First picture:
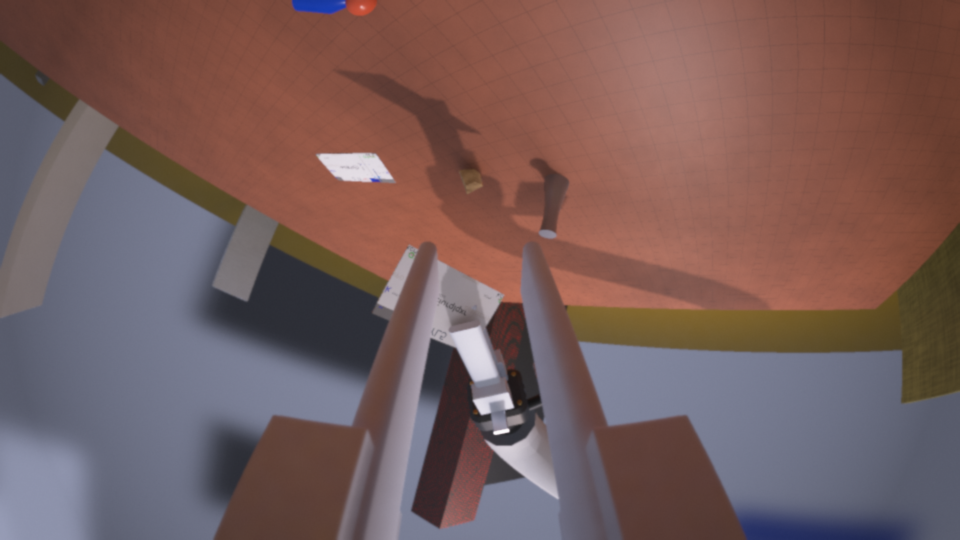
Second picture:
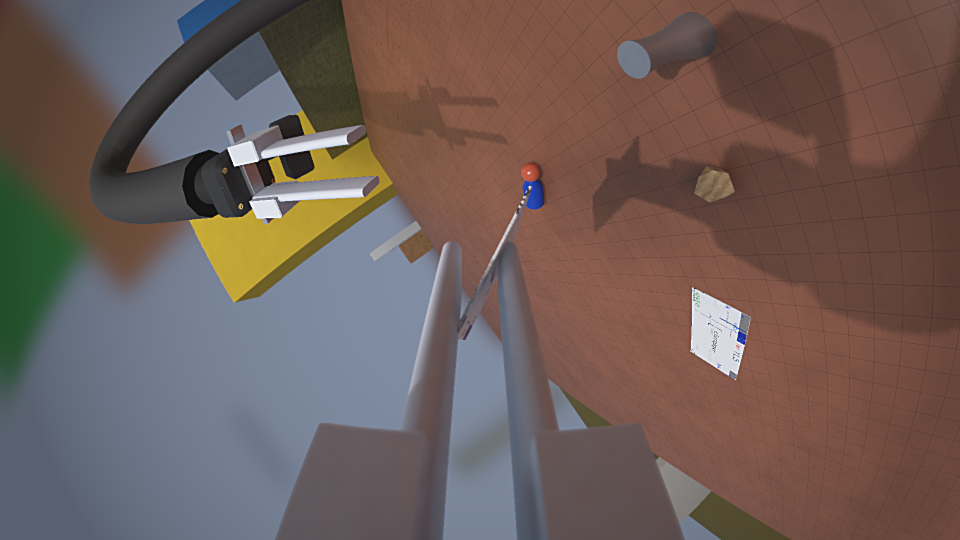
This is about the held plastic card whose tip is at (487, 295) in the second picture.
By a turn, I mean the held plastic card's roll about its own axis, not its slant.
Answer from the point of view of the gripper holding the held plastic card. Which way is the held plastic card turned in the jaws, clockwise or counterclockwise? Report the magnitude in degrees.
27.1° clockwise
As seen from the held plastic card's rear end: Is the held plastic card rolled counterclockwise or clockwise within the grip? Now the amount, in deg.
27.1° clockwise
